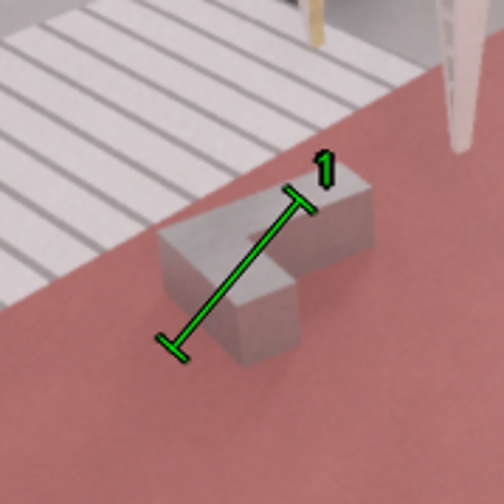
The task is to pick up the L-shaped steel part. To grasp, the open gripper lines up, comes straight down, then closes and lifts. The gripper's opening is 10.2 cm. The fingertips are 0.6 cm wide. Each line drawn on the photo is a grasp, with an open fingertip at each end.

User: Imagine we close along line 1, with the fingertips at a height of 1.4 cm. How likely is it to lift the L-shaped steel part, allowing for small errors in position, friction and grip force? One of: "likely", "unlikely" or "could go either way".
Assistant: unlikely
